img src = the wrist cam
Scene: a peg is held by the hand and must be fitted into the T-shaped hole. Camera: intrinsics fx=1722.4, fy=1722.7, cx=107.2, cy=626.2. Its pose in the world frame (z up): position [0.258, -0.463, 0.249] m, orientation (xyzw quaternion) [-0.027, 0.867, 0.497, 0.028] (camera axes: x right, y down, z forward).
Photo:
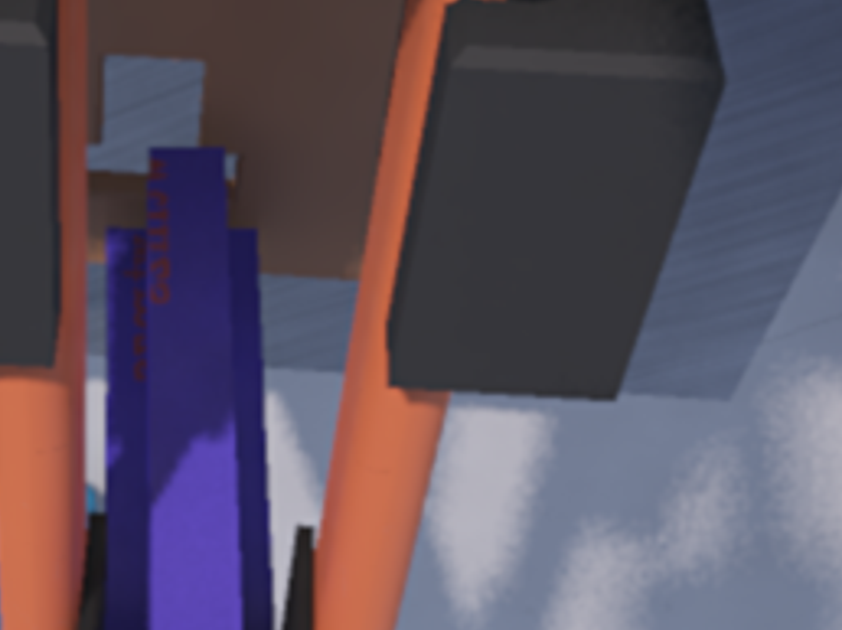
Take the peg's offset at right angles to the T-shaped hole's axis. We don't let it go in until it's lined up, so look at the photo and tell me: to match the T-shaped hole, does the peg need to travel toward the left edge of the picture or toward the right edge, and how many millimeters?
Toward the left edge, 5.0 mm
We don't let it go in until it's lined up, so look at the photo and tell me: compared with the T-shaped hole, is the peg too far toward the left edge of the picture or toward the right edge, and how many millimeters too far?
Toward the right edge, 5.0 mm
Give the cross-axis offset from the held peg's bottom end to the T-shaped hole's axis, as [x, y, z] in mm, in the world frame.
[4.9, -8.9, 0.0]
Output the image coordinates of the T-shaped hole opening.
[149, 132]
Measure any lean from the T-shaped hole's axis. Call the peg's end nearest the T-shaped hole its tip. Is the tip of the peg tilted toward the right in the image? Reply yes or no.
no
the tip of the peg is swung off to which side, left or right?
left
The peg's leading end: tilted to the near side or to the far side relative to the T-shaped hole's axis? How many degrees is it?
Near side, 1 degree
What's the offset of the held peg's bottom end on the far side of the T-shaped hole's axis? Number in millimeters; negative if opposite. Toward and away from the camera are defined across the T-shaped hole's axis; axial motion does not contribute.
8.8
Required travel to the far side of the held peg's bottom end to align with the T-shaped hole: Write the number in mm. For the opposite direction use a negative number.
-8.8
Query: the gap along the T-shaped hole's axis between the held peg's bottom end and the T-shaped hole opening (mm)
3.0 mm
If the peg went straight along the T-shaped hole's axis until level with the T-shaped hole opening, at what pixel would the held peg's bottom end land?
[184, 186]
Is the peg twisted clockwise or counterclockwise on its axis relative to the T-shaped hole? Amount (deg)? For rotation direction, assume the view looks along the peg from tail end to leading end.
Counterclockwise, 1 degree
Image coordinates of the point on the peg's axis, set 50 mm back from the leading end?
[189, 526]
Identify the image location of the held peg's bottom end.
[183, 202]
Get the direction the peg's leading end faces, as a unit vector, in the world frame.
[0.07, -0.02, -1.00]
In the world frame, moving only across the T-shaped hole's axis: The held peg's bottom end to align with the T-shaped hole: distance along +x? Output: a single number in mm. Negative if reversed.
4.9
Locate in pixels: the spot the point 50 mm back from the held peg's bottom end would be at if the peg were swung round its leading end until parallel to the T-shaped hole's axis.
[160, 519]
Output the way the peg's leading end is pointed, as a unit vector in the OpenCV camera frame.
[0.01, -0.87, 0.48]
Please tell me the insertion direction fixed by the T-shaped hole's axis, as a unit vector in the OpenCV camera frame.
[0.08, -0.86, 0.50]
